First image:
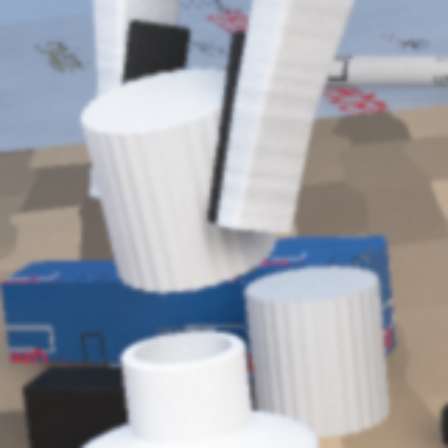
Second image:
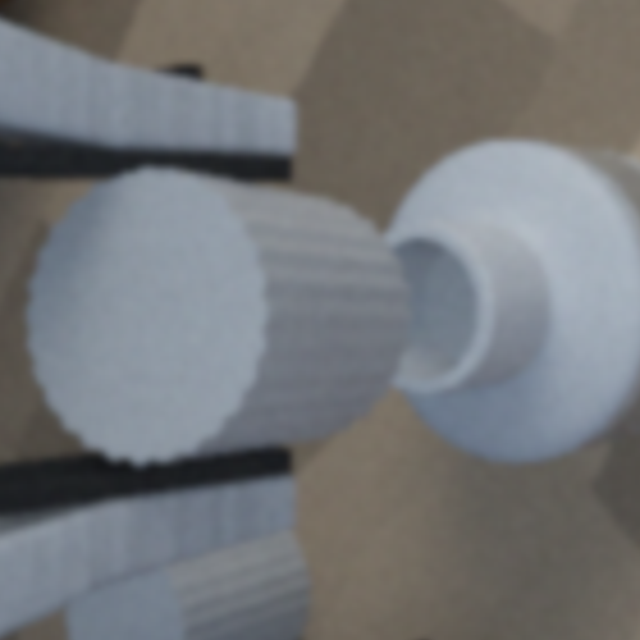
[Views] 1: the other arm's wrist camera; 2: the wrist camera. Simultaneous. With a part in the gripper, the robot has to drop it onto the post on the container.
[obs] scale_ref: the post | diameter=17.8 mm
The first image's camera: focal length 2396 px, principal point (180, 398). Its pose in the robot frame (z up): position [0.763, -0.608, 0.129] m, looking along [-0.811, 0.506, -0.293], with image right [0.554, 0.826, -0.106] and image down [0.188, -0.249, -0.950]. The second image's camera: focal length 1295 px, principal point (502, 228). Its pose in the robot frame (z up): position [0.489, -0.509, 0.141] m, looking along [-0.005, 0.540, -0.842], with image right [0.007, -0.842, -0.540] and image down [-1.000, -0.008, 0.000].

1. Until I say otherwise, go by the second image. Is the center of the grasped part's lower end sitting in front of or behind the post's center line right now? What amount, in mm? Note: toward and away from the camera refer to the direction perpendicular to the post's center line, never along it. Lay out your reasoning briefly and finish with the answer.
The second image: leading end at (302, 318), post at (419, 309)
The first image: leading end at (196, 256), post at (182, 348)
Let g be the gap along the axis, d the offset away from the second image's camera, and s the offset downward in the second image
s ≈ -0.1 mm
In the second image it looks 11.2 mm out along the axis: 0.59 g + 0.8 d = 11.2
In the first image it looks 13.1 mm out along the axis: 0.96 g + 0.17 d + 0.21 s = 13.1
Solving: g = 12.9 mm, d = 4.5 mm
Final answer: 4.5 mm behind
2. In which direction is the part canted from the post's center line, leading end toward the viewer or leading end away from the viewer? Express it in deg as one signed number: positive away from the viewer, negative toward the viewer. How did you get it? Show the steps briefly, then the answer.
If it were straight, the part would be seen about 42° from end-on
It's seen about 31° from end-on
Its rear end leans 42 - 31 = 11° toward the viewer, so its leading end points away from the viewer
Final answer: 11
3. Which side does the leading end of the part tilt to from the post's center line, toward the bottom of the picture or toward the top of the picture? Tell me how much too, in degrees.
3° down
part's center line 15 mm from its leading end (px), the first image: (175, 160)
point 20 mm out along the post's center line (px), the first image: (167, 214)
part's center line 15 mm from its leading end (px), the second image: (210, 315)
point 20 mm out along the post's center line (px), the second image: (286, 320)
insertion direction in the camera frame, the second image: [0.54, 0.00, 0.84]
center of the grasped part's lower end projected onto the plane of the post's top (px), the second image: (385, 310)
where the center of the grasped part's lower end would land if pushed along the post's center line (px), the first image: (206, 341)
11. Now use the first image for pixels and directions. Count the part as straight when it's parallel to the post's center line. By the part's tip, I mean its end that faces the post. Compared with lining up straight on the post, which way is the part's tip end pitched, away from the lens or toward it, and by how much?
Away from the lens, 9°
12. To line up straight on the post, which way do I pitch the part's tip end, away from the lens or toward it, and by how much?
Toward the lens, 9°
